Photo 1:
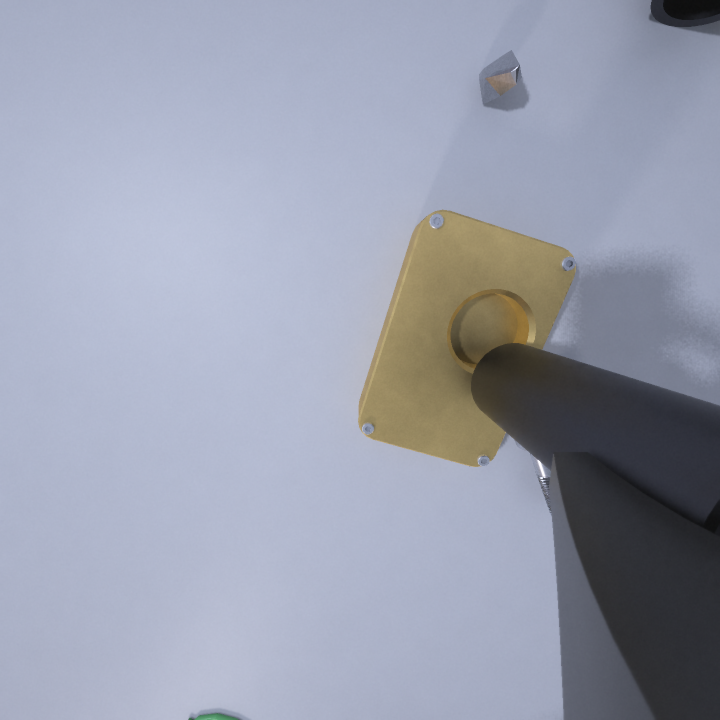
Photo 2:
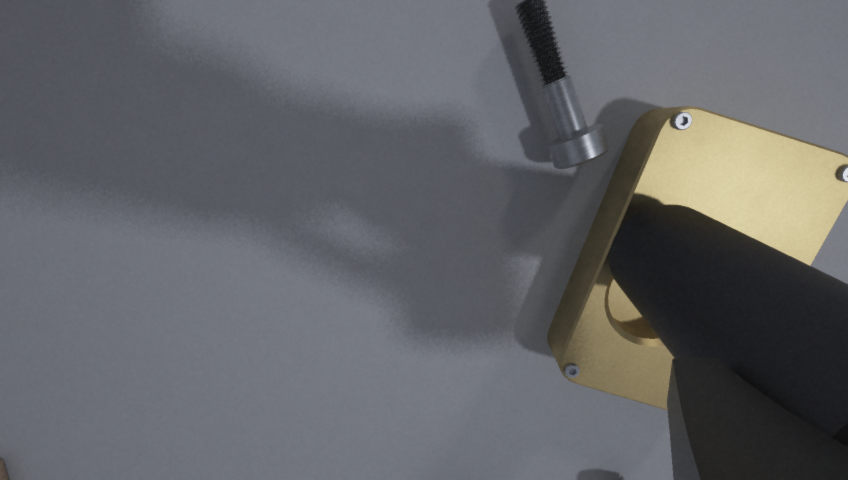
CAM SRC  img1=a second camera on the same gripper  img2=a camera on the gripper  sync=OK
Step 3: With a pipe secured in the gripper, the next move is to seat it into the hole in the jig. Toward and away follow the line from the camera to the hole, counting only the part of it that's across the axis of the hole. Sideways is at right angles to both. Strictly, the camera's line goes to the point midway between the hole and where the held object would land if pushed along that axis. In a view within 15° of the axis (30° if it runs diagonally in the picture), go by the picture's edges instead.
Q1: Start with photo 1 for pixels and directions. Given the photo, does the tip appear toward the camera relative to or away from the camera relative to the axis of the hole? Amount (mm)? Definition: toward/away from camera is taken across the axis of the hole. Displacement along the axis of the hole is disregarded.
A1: Away, 14.4 mm

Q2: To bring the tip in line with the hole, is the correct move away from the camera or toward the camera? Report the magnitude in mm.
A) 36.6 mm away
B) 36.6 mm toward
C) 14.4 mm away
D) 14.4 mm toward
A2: D

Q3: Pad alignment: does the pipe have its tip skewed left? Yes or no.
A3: Yes

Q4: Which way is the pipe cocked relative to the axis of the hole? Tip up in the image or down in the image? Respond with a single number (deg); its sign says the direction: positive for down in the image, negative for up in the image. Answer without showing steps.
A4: 3.8

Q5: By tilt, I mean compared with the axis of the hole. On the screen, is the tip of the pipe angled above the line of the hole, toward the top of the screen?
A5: No

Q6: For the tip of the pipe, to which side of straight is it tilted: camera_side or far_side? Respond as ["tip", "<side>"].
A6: ["tip", "camera_side"]
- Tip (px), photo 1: (510, 382)
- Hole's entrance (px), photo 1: (491, 334)
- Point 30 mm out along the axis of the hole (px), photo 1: (523, 349)
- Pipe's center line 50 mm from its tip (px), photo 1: (602, 434)
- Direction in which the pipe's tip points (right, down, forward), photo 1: [-0.07, -0.21, 0.97]
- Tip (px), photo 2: (663, 255)
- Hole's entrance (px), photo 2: (659, 297)
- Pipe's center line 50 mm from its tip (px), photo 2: (759, 333)
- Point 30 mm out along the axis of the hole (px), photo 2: (709, 339)
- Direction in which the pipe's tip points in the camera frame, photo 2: [0.12, -0.29, 0.95]
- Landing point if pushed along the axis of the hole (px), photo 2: (649, 246)
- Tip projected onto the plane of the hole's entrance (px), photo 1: (500, 375)

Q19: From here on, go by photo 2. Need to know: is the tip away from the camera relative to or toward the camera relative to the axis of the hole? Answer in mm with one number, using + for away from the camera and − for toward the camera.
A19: -15.3

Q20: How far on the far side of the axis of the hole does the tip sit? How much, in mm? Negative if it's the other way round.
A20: -15.3
